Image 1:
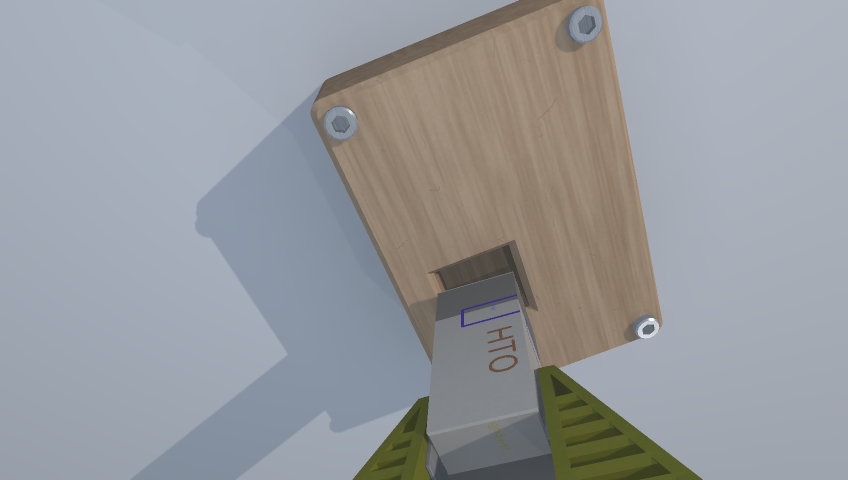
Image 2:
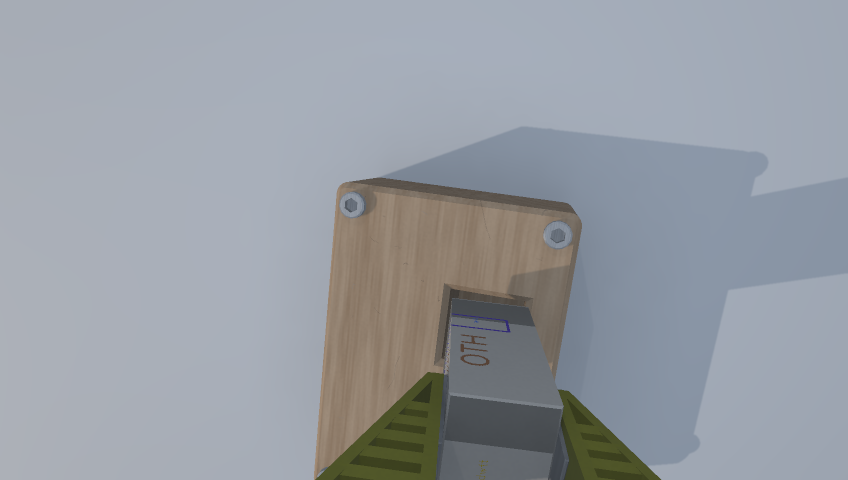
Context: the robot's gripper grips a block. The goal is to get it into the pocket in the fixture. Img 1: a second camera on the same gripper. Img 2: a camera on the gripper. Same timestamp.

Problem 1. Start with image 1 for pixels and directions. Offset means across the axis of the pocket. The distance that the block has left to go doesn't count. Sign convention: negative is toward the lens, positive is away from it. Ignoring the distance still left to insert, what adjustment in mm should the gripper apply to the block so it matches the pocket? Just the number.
-1.4
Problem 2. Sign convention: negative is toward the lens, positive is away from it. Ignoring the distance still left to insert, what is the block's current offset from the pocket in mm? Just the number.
1.4
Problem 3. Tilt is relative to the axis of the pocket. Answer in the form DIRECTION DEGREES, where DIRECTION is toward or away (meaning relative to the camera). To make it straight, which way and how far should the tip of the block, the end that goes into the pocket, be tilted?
toward 3
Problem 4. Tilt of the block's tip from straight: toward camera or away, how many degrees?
Away, 3°
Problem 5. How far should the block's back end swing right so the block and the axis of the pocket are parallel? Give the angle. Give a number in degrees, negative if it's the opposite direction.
9
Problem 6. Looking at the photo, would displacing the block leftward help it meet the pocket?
No
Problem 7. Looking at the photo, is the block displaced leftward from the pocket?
Yes
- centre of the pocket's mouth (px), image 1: [484, 293]
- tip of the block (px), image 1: [486, 312]
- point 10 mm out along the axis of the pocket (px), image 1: [493, 316]
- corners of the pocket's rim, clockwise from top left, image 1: [434, 276], [510, 247], [531, 309], [460, 336]
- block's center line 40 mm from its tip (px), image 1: [497, 447]
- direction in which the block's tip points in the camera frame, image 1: [0.05, -0.44, 0.90]
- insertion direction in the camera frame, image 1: [-0.12, -0.44, 0.89]
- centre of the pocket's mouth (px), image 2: [482, 332]
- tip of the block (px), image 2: [484, 336]
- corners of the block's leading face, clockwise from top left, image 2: [452, 297], [528, 306], [516, 375], [443, 365]
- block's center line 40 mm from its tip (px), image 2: [496, 439]
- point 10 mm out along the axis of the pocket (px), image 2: [477, 347]
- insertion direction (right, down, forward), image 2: [0.19, -0.17, 0.97]
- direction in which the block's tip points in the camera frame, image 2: [0.05, -0.25, 0.97]
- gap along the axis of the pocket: 6.0 mm
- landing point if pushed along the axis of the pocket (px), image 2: [487, 328]
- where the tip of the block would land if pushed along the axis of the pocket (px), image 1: [481, 299]
